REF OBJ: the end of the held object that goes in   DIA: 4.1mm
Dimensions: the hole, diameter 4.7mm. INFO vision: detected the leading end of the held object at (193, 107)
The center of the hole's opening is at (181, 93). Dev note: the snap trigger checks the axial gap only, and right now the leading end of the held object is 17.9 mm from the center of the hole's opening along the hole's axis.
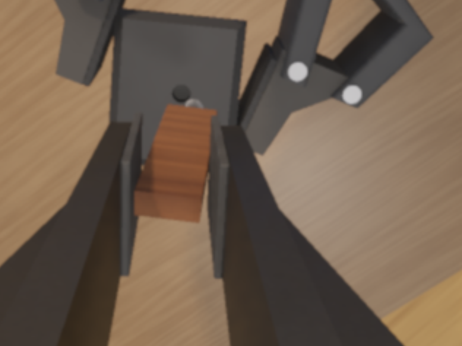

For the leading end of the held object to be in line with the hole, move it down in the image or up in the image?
up

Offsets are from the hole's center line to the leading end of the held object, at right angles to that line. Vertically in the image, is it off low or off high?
Low

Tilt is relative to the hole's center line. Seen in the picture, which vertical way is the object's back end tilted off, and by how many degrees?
Down, 11°

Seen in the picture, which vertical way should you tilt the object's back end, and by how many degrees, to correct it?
Up, 11°

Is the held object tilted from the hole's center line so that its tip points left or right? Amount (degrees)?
5° right
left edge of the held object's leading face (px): (184, 107)
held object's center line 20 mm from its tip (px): (184, 141)
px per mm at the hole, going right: 4.0
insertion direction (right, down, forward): [-0.03, -0.25, 0.97]
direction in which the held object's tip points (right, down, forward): [0.06, -0.42, 0.90]
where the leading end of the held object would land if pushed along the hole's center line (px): (194, 97)
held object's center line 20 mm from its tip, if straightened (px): (192, 122)
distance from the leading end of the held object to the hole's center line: 3.4 mm
